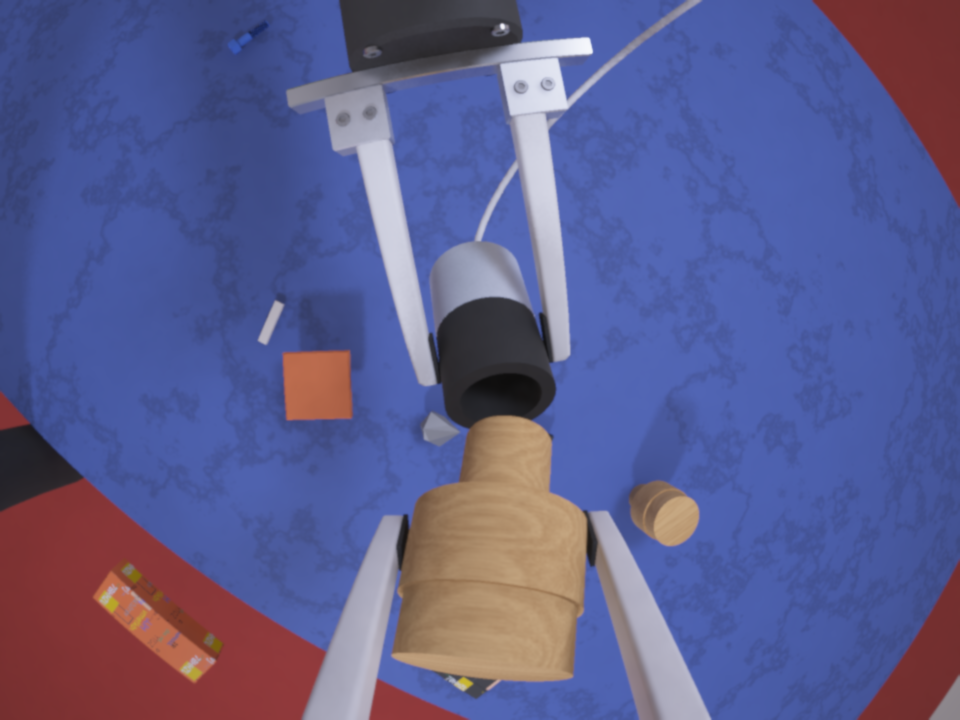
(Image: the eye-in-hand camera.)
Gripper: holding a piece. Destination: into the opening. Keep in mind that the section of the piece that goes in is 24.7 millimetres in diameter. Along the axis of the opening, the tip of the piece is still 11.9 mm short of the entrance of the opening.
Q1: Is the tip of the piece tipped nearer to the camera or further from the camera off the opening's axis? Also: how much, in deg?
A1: further, 3 degrees
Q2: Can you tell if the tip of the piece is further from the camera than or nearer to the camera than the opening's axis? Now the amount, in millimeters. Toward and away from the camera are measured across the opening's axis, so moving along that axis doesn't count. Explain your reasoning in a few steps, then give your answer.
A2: Tip at (509, 439), opening at (501, 399)
Gap along the axis ≈ 11.9 mm
Pushed straight in, it lands at (502, 406)
Its miss has a component of 6.5 px further from the camera
Scale that way ≈ 1.92 px/mm
Offset = 6.5 / 1.92 = 3.4 mm
=> further, 3.4 mm
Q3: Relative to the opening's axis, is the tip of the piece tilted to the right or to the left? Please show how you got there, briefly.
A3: Tip at (509, 439)
50 mm back along its center line: (489, 609)
If it were straight, that would be at (544, 608)
The difference has a component of 54.1 px to the left
At about 4.13 px/mm, that's 54.1 / 4.13 = 13.1 mm
Its tail end leans asin(13.1 / 50) = 15° that way, so its tip points to the right
=> right
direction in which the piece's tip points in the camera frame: [0.12, -0.75, 0.65]
